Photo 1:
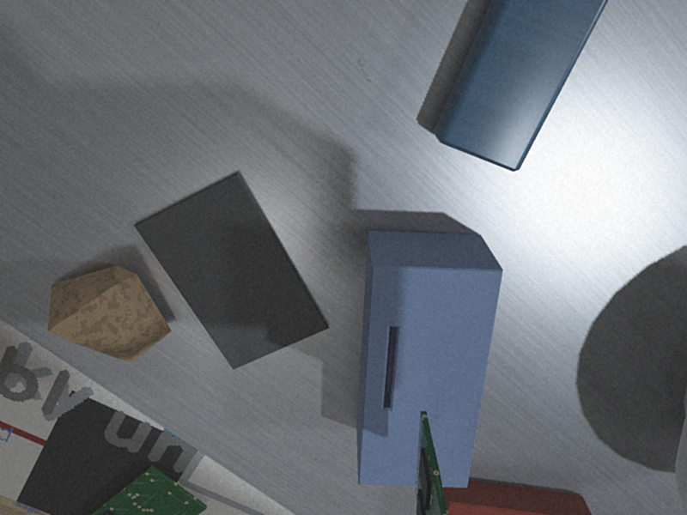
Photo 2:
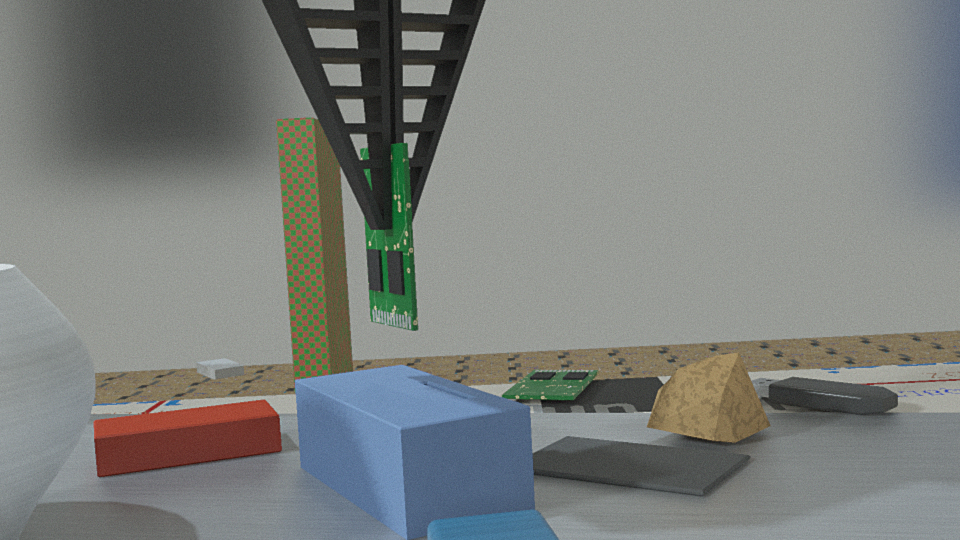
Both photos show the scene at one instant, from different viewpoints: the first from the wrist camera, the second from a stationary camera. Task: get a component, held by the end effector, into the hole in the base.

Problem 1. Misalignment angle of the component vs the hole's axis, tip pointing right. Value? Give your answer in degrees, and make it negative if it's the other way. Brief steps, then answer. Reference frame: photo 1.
Tip at (420, 451)
10 mm back along its center line: (425, 478)
If it were straight, that would be at (425, 478)
The difference has a component of 0.0 px left
At about 3.78 px/mm, that's 0.0 / 3.78 = 0.0 mm
Its tail end leans asin(0.0 / 10) = 0° that way
Final answer: 0
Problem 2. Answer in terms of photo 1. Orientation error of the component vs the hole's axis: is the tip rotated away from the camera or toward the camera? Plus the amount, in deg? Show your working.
If it were straight, the component would be seen about 43° from end-on
It's seen about 43° from end-on
Its tail end leans 43 - 43 = 0°
Final answer: 0°
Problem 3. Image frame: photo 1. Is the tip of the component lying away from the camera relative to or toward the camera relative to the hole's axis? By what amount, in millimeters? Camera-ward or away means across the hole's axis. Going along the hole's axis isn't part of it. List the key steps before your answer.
Photo 1: tip at (420, 451), hole at (390, 369)
Photo 2: tip at (393, 326), hole at (445, 389)
Let g be the gap along the axis, d the offset away from photo 1's camera, and s the offset to the right in photo 1
s ≈ 5.1 mm
In photo 1 it looks 23.4 mm out along the axis: 0.57 g + 0.82 d - 0.02 s = 23.4
In photo 2 it looks 19.1 mm out along the axis: 0.98 g + 0.16 d - 0.12 s = 19.1
Solving: g = 17.4 mm, d = 16.6 mm
Final answer: Away, 16.6 mm
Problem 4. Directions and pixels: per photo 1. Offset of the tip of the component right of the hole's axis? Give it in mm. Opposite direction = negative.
5.1
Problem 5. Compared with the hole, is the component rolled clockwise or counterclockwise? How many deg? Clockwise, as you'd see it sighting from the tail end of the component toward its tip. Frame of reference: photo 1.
Counterclockwise, 2°
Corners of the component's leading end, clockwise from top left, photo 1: (420, 410), (426, 410), (420, 489), (415, 489)
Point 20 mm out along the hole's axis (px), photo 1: (395, 413)
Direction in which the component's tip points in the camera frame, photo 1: [0.00, -0.40, 0.92]
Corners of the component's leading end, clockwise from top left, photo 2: (370, 321), (375, 321), (418, 330), (413, 331)
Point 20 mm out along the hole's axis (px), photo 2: (441, 319)
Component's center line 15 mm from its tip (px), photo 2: (390, 274)
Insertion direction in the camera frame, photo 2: [0.05, 0.99, 0.09]
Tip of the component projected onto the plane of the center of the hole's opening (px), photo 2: (397, 385)
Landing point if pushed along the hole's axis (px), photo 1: (413, 411)
